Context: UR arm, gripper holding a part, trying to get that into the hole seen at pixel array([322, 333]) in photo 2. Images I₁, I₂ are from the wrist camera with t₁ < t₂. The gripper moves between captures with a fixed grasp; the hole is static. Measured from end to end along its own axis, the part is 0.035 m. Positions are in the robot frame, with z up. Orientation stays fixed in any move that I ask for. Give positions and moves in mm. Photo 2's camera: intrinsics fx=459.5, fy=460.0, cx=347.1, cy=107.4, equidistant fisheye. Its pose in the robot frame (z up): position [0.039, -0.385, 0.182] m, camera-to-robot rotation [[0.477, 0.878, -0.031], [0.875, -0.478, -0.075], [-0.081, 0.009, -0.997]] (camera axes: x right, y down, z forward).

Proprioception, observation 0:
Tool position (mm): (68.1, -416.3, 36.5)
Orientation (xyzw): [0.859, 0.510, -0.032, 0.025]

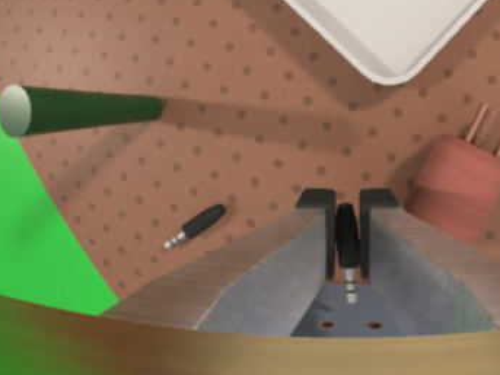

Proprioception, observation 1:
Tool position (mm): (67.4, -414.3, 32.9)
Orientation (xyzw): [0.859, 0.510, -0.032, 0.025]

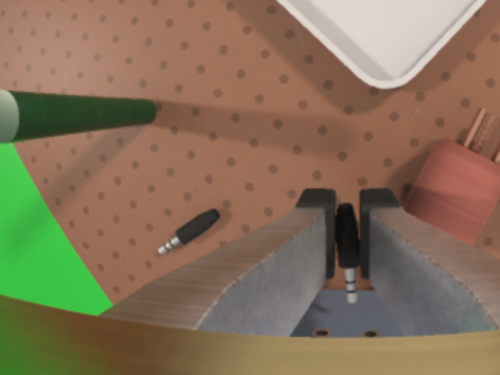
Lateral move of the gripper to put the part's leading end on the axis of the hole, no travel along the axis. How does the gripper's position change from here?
(-4.6, -8.8, 6.0)
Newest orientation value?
[0.859, 0.510, -0.032, 0.025]
